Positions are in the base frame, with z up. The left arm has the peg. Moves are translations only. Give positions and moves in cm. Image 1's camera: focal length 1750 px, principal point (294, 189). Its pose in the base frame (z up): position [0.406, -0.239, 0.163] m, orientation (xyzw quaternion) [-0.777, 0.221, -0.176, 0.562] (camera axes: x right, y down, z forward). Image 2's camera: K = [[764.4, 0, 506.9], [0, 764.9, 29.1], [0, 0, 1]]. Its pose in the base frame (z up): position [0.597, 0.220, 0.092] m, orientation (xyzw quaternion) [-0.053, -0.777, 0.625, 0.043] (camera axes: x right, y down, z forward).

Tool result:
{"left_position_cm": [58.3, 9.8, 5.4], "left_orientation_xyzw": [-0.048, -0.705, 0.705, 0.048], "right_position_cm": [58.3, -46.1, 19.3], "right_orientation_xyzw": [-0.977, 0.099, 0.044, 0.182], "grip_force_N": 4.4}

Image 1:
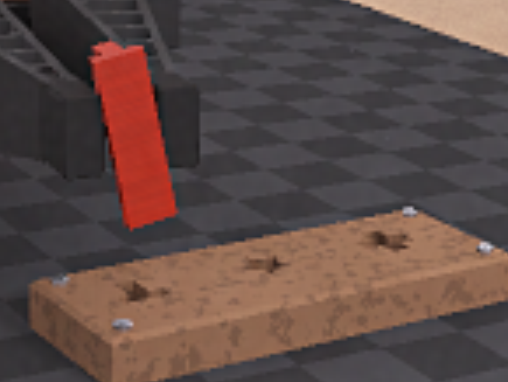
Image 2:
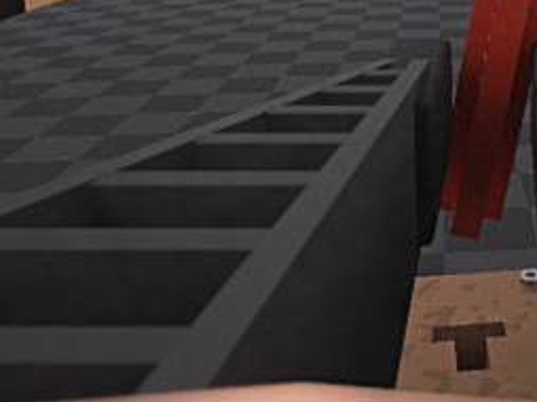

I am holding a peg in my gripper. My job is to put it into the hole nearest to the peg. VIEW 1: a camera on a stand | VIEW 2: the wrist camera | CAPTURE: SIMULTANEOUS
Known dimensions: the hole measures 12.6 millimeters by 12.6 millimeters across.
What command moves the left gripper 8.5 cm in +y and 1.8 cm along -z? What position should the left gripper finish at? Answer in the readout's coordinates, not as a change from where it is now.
[58.3, 18.3, 3.6]
